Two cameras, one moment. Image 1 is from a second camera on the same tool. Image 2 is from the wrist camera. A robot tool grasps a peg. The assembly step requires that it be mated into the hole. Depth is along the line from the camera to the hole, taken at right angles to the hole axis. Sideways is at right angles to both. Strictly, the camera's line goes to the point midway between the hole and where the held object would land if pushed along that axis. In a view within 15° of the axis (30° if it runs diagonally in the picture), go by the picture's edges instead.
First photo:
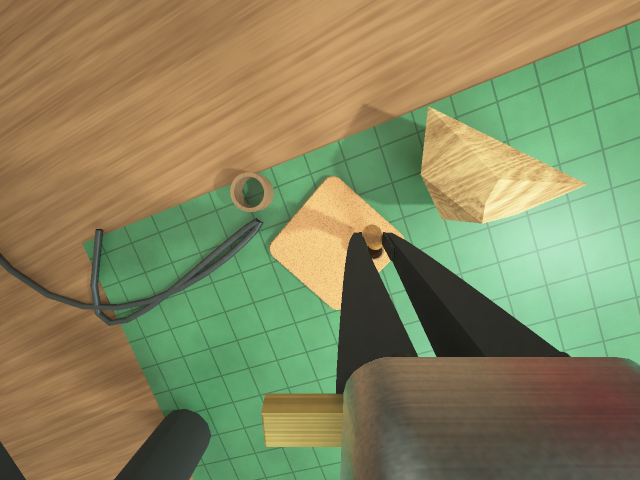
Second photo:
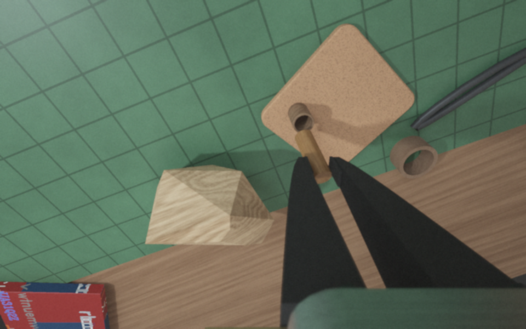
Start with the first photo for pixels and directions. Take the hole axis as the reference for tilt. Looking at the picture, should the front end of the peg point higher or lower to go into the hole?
higher

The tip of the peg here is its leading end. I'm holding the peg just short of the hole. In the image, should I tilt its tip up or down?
Up

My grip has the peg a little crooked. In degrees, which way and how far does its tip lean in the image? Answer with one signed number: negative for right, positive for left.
-8.6°

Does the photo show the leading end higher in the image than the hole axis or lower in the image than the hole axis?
higher

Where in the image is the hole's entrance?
(374, 250)

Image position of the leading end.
(375, 241)

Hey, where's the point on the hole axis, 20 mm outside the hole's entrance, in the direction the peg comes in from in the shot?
(376, 256)

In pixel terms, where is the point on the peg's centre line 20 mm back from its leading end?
(373, 237)

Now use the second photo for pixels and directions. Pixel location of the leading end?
(303, 136)

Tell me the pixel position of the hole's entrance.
(303, 123)

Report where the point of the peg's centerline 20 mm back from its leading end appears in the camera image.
(313, 158)

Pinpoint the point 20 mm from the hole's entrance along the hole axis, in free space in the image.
(310, 138)

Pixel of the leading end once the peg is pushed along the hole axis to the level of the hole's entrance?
(302, 133)

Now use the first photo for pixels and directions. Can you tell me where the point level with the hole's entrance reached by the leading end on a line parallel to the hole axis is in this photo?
(375, 241)

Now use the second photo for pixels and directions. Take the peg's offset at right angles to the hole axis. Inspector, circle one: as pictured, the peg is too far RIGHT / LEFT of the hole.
Left
